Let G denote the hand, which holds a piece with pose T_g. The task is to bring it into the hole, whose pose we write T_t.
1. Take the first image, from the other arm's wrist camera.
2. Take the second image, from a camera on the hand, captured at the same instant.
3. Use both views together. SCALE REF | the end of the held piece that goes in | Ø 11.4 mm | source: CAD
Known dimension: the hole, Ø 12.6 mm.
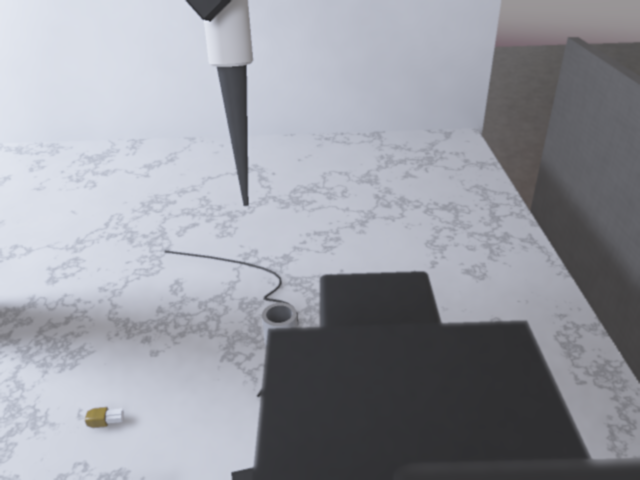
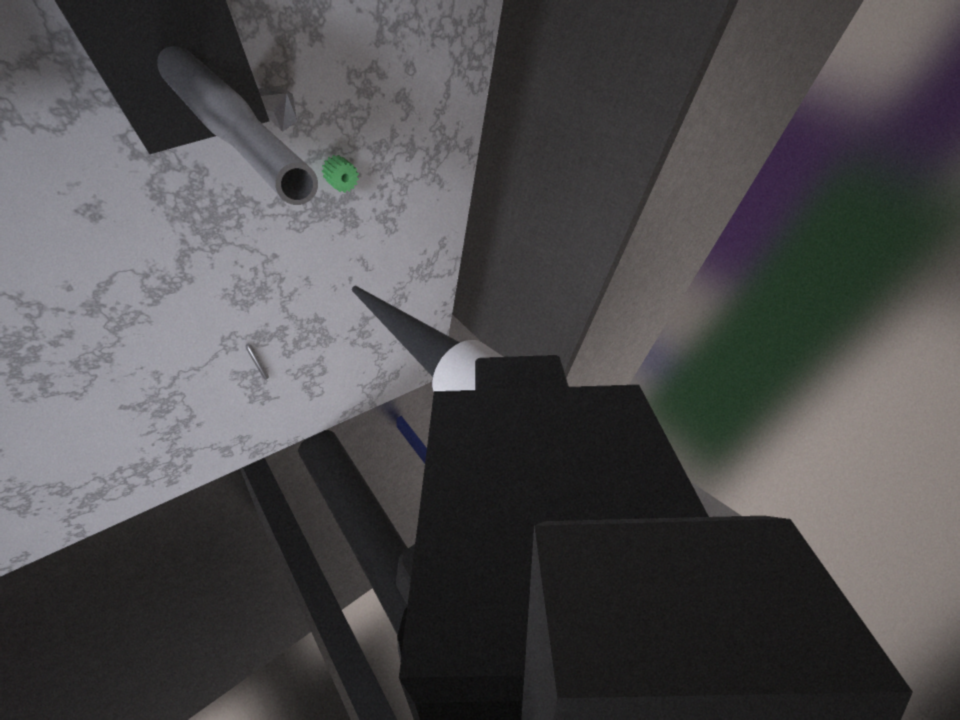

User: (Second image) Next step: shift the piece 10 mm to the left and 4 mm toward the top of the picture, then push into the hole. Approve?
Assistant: No. That move goes the wrong way. Tilt the piece's back end 12 degrees toward the bottom of the picture, pivoting on its leading end. Shift the piece 10 mm to the right and 4 mm toward the top of the picture. Then push it straight in.
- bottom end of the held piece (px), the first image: (246, 205)
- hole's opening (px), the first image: (279, 314)
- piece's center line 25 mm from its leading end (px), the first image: (239, 144)
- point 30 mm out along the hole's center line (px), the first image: (274, 263)
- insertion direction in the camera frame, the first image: [0.03, 0.83, 0.56]
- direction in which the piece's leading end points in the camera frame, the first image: [0.05, 0.93, 0.37]
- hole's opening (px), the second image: (297, 184)
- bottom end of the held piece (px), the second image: (355, 289)
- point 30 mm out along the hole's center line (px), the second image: (331, 218)
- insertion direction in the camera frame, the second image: [-0.62, -0.60, 0.50]
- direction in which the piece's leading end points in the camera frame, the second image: [-0.63, -0.44, 0.64]
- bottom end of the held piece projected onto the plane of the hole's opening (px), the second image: (276, 202)
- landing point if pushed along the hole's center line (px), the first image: (259, 323)
